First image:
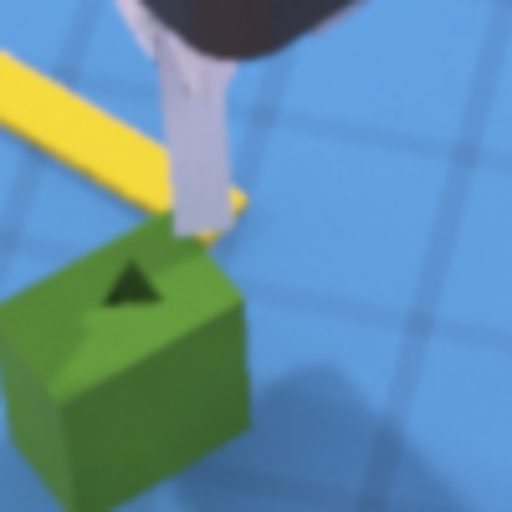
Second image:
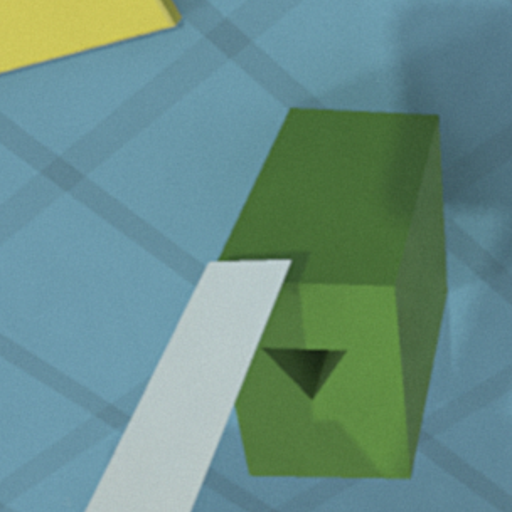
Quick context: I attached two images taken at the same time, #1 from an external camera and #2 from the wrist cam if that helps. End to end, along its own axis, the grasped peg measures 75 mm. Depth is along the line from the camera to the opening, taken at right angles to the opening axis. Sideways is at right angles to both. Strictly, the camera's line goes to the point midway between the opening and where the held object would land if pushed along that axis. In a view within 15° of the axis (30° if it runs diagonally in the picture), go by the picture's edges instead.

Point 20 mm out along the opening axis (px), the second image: (276, 461)
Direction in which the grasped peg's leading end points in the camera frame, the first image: [-0.01, 0.53, 0.85]
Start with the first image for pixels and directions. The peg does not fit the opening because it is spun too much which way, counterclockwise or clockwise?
counterclockwise
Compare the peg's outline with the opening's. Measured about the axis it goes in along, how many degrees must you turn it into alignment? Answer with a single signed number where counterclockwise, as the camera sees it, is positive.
-5.4 degrees
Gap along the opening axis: 2.5 mm
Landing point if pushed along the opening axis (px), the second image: (260, 268)
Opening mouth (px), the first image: (132, 289)
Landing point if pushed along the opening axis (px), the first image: (202, 226)
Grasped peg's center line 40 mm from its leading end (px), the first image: (191, 99)
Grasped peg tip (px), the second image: (255, 279)
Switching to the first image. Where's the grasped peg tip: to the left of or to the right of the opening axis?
Right
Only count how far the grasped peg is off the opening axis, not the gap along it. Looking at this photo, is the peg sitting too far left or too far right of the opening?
It's sitting too far right.
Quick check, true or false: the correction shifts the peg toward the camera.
True
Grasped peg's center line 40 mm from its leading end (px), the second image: (163, 492)
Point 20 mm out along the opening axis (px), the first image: (126, 232)
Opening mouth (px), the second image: (307, 366)
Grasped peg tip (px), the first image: (202, 219)
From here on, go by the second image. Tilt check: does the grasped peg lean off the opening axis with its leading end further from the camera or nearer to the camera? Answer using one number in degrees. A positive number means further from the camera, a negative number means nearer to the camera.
-0.6
